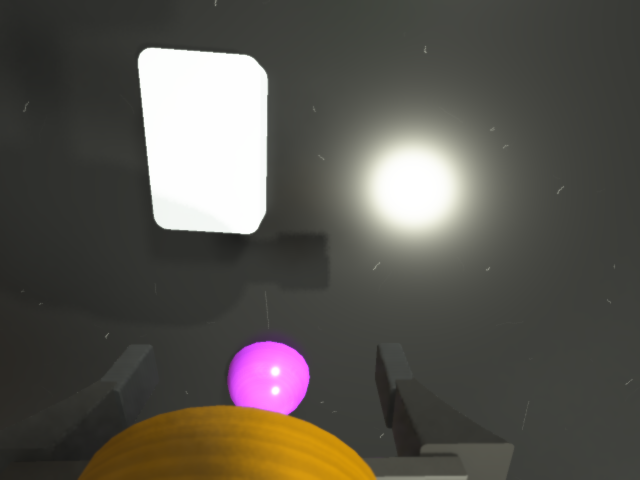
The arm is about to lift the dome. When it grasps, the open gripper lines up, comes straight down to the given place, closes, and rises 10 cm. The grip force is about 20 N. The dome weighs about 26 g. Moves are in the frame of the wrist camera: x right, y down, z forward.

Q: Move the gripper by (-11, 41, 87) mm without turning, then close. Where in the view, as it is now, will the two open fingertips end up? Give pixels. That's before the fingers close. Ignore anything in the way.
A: (203, 375) and (337, 374)

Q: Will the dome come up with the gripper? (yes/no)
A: yes

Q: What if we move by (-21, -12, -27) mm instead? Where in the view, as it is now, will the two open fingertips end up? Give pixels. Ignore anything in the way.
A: (52, 356) and (327, 354)

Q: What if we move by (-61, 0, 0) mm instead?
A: (6, 363) and (227, 361)

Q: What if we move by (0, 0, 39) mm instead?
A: (193, 335) and (363, 334)

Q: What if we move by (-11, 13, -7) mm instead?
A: (119, 403) and (350, 401)

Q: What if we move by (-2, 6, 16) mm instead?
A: (169, 363) and (365, 362)
